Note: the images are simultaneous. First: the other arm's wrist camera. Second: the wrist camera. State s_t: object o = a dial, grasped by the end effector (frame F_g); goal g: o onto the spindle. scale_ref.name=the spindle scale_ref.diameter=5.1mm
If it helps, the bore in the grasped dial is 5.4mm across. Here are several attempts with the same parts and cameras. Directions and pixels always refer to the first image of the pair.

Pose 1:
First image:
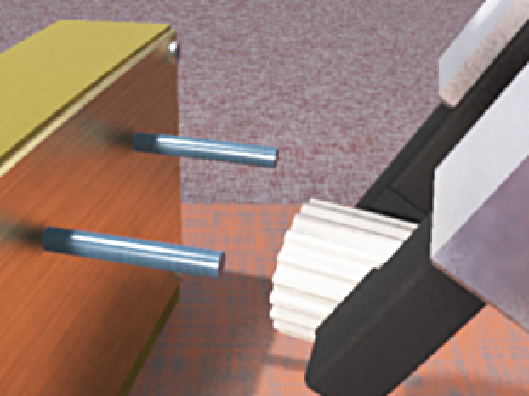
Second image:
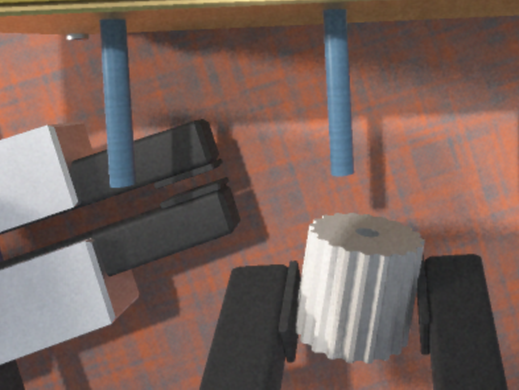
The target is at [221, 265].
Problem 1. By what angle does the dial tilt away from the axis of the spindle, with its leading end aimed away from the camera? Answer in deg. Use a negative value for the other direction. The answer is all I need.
10

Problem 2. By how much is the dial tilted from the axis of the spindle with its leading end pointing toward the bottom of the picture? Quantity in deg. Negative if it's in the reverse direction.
-6

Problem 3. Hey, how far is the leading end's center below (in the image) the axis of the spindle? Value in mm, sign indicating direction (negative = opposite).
-2
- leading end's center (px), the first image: [298, 265]
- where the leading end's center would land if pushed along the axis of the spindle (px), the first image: [228, 254]
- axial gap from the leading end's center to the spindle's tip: 14 mm

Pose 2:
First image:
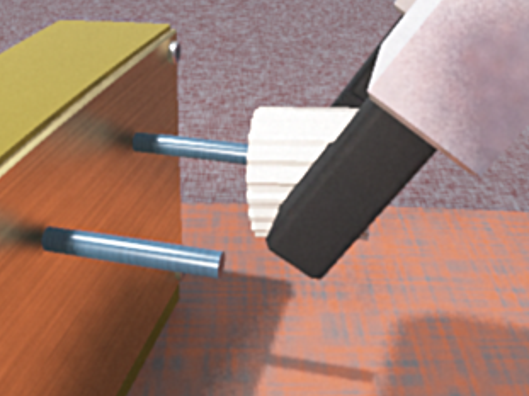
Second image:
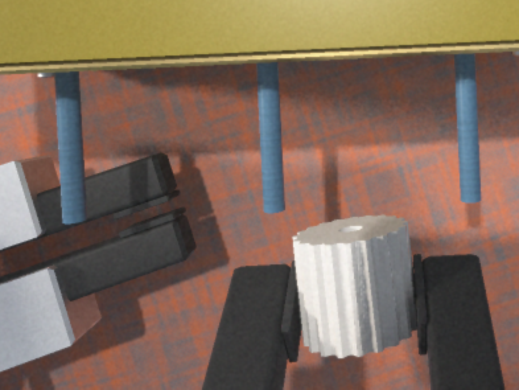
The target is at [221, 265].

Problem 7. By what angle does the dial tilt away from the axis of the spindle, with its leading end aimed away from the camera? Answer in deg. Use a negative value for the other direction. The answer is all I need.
-1

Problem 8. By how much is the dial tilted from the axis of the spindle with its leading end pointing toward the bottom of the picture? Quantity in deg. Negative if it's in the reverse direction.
7

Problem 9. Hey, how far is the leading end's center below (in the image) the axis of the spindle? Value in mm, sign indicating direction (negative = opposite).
-18
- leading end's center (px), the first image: [258, 172]
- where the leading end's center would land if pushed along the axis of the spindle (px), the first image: [247, 170]
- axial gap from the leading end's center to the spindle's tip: 2 mm

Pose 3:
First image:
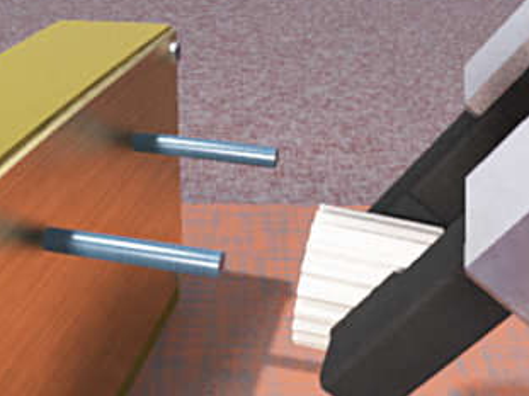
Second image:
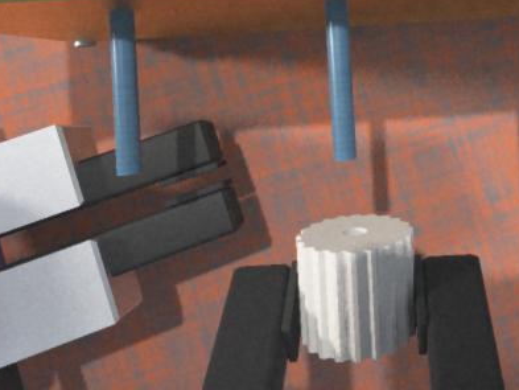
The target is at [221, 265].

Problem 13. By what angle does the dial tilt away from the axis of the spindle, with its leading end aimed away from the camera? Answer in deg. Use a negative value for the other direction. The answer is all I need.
-1

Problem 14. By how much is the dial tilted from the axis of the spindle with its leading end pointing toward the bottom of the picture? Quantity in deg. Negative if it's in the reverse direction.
-3

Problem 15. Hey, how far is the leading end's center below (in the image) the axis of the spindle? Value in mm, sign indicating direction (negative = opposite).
-1
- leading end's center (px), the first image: [309, 273]
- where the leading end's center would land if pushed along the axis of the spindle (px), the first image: [223, 260]
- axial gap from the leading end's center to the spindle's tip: 16 mm

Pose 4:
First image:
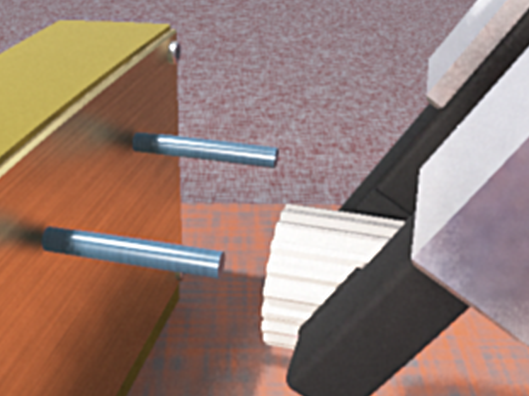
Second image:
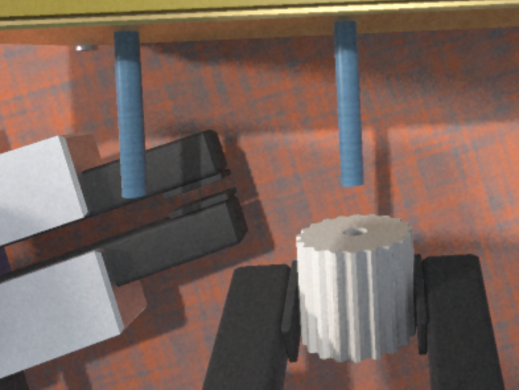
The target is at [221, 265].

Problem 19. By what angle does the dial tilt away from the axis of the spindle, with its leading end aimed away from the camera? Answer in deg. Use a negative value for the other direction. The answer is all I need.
0

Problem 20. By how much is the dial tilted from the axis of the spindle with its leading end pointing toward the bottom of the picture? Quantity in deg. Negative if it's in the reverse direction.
0

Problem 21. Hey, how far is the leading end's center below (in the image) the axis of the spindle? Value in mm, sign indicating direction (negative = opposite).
0
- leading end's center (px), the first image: [278, 273]
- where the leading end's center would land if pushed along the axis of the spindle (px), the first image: [221, 265]
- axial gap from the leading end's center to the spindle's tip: 11 mm

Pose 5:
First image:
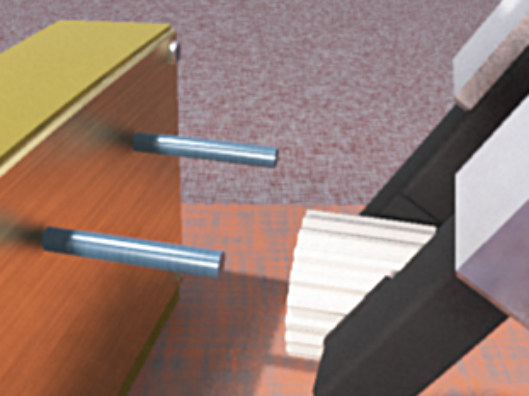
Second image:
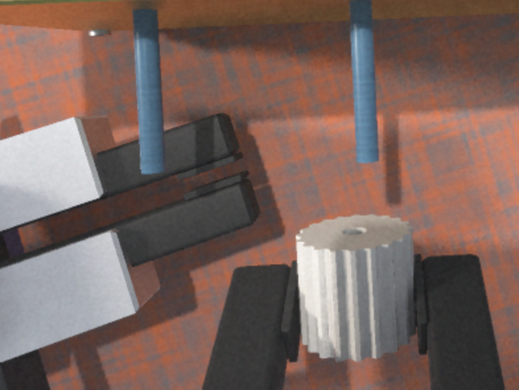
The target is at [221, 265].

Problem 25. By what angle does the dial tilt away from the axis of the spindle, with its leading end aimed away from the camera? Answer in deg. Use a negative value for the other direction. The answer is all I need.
0

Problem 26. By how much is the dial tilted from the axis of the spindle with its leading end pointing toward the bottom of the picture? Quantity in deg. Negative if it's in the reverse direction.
1

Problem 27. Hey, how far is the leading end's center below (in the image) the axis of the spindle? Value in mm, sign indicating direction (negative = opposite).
1
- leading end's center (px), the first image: [299, 282]
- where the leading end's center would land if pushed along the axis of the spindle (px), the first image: [215, 268]
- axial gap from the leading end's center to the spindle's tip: 15 mm

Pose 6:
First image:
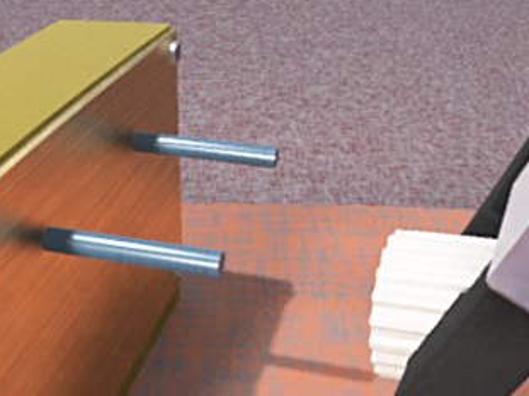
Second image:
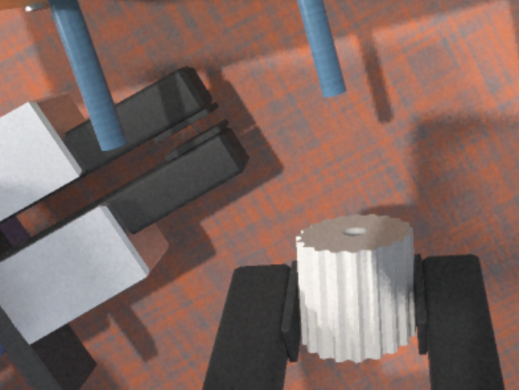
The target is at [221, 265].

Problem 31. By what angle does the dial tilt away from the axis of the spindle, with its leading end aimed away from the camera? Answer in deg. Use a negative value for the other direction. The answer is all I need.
15

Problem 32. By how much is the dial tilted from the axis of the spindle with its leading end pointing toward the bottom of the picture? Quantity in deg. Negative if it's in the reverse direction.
2

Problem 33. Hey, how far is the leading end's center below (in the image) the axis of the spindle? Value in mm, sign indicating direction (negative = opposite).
2
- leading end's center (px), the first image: [391, 302]
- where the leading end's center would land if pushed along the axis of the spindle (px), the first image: [215, 274]
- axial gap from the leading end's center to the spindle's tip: 32 mm
